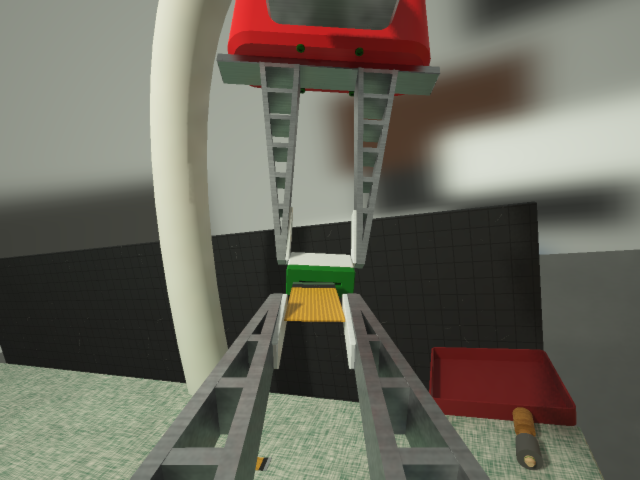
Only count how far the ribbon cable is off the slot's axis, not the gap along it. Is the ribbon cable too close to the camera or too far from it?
Too close
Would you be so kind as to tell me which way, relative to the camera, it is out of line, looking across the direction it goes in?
Toward the camera
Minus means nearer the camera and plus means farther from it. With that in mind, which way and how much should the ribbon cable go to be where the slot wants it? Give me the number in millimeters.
+1.3 mm
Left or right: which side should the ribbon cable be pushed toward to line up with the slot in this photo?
right
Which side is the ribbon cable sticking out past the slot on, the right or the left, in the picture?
left
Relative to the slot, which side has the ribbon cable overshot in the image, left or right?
Left
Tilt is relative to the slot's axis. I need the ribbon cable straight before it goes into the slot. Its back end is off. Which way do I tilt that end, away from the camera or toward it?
Away from the camera.
